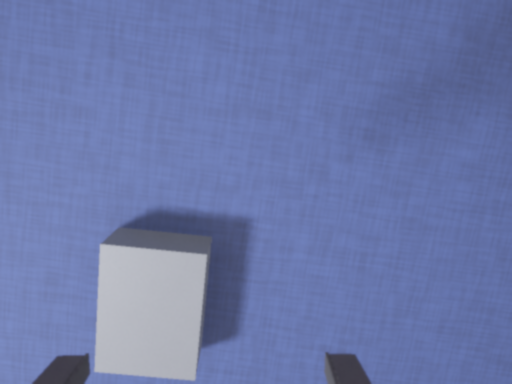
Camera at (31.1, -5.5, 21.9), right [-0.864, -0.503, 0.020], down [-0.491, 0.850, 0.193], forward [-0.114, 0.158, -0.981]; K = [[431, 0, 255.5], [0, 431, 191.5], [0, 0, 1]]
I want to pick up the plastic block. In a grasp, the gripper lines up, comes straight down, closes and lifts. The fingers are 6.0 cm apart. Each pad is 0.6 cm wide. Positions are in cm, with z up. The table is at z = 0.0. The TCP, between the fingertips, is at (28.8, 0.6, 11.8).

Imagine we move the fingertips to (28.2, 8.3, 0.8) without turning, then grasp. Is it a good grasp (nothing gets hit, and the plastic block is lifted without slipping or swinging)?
No.

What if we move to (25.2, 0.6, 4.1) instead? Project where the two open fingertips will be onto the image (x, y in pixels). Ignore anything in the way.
(226, 296) and (361, 296)

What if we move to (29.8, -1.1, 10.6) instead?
(100, 270) and (317, 270)
